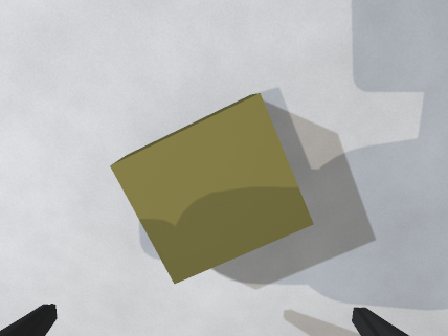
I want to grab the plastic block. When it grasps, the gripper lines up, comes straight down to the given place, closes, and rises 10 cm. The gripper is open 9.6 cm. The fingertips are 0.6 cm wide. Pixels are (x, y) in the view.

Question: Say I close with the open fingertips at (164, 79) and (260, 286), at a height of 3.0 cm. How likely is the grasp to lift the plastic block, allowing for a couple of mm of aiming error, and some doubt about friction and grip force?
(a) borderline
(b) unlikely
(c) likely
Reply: a
